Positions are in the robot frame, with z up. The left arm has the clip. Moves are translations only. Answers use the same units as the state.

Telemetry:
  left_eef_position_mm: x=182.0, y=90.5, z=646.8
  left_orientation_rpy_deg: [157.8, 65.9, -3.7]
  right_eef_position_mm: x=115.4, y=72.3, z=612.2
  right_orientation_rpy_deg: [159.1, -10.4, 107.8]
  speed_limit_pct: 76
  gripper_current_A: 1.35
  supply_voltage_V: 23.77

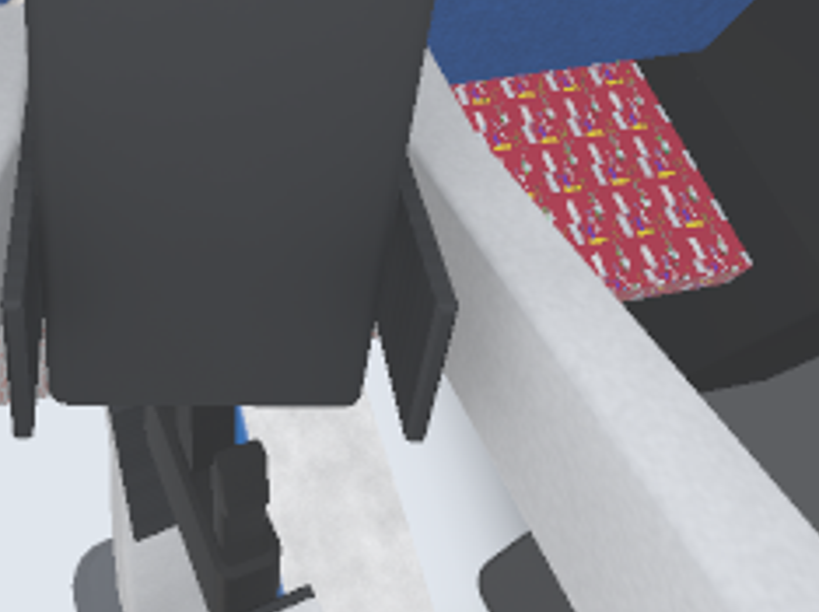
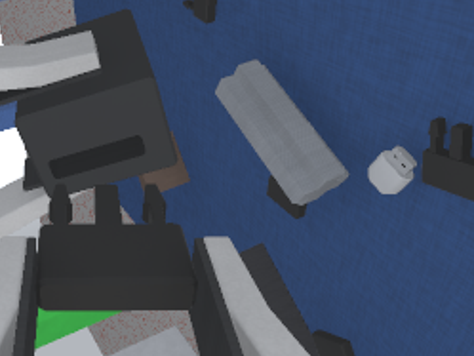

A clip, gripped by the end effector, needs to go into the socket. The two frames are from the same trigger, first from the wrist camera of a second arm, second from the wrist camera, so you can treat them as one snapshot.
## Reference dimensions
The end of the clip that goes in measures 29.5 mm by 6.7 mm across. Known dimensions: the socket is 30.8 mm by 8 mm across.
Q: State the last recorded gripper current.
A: 1.35 A
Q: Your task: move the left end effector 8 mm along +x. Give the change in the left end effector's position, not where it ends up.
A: x=8.0, y=0.0, z=0.0
